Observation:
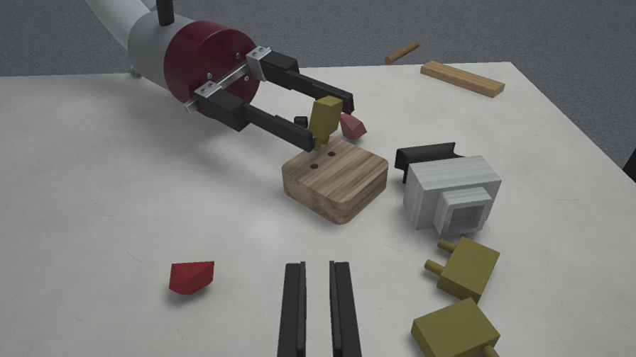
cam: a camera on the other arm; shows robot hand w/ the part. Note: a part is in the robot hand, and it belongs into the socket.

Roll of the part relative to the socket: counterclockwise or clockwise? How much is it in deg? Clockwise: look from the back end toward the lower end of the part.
22° counterclockwise
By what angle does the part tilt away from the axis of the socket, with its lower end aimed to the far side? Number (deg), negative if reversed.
-17
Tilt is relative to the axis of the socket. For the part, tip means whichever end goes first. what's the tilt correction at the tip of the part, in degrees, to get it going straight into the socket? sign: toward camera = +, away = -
-17°
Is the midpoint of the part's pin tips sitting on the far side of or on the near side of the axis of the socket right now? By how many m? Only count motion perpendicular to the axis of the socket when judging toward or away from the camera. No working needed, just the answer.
0.0023 m to the near side
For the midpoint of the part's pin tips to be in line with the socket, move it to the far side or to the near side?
far side
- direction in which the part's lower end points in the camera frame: [-0.20, 0.91, 0.37]
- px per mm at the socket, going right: 1.3
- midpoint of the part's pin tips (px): [319, 146]
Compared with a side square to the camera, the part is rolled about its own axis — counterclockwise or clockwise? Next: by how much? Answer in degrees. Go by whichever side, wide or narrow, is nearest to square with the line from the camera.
14° clockwise
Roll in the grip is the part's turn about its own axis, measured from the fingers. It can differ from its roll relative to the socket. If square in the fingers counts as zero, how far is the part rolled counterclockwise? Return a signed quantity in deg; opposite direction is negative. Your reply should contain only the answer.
23
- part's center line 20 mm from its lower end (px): [325, 121]
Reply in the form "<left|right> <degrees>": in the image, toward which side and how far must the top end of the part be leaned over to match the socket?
left 13
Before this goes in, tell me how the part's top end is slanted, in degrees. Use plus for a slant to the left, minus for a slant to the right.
-13°
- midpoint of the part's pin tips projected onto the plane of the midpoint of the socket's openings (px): [320, 161]
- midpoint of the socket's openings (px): [323, 160]
